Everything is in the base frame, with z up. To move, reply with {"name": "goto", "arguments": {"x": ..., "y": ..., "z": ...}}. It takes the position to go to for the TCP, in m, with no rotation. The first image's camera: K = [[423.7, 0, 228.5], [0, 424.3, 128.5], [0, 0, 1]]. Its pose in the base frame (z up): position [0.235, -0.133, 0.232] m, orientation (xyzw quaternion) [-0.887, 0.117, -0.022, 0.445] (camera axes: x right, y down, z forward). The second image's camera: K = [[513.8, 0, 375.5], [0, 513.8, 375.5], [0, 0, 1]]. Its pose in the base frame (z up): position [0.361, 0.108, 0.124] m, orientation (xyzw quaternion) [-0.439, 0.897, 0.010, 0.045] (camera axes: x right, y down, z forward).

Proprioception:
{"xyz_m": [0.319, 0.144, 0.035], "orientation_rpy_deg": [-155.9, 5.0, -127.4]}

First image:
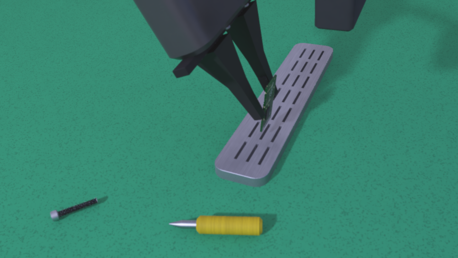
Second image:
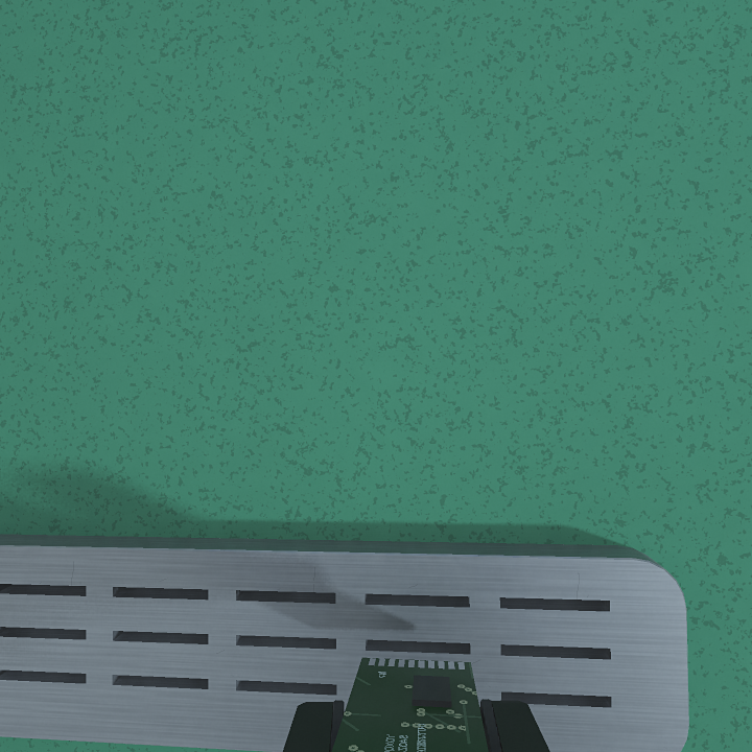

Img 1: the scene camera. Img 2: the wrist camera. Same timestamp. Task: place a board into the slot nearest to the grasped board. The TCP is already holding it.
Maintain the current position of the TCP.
{"name": "goto", "arguments": {"x": 0.319, "y": 0.144, "z": 0.035}}
